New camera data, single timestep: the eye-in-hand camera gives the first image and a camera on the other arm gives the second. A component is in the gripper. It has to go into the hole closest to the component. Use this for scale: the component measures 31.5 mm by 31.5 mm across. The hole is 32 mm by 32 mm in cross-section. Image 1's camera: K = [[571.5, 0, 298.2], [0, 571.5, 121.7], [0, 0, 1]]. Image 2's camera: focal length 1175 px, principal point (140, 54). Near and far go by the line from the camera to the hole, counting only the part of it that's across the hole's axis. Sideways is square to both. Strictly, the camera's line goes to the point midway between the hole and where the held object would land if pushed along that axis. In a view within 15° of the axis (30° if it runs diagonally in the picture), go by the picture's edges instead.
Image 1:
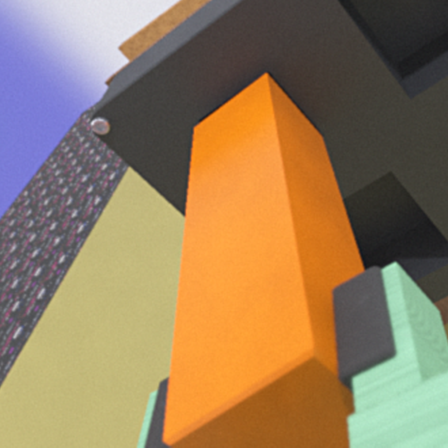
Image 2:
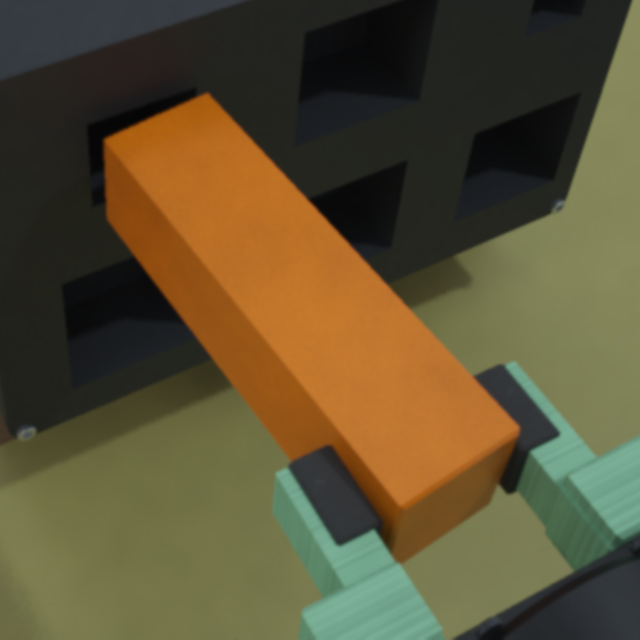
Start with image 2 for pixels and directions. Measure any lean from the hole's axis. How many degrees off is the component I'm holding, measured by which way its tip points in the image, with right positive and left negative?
-5°
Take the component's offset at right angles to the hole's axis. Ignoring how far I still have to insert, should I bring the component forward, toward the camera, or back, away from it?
I should bring it back.
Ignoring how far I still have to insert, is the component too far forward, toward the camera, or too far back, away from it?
It's too far forward.
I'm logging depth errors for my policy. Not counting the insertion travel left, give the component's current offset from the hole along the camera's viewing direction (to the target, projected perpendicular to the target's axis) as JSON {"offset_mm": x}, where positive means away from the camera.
{"offset_mm": -1}
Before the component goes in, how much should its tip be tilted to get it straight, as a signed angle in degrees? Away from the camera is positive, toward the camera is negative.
+4°
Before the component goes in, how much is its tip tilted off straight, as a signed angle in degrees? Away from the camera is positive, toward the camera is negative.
-4°
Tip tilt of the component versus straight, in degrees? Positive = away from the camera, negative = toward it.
-4°
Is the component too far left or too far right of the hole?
right
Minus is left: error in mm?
1 mm
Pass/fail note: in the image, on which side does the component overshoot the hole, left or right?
Right
